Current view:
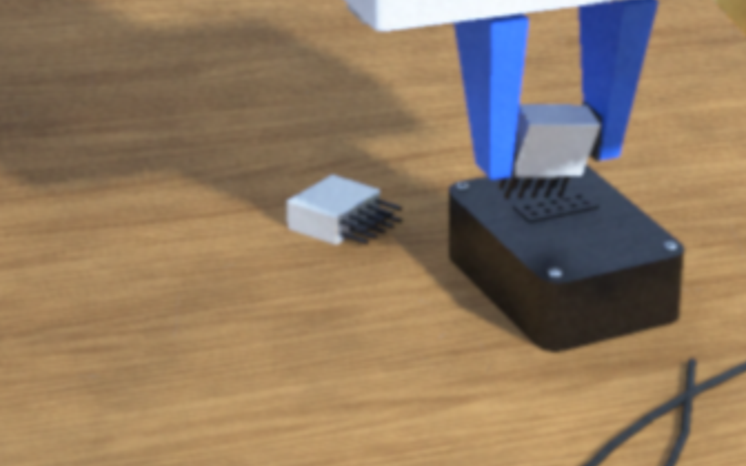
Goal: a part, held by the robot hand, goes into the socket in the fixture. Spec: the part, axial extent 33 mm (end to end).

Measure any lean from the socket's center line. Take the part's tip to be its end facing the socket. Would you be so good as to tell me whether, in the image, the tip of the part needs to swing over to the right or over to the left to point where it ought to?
It needs to swing 15° over to the right.

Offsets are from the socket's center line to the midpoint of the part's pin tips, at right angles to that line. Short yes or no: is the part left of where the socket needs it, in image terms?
Yes

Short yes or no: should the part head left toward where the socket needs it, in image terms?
No

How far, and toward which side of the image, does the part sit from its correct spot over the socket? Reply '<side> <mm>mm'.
left 9mm

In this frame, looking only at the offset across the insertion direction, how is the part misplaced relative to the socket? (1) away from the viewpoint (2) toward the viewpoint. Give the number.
2

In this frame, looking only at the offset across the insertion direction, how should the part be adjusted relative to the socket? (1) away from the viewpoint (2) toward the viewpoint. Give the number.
1

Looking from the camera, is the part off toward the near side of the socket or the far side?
Near side

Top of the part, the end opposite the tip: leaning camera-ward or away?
Camera-ward

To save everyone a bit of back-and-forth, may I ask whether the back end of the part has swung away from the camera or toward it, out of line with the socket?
Toward
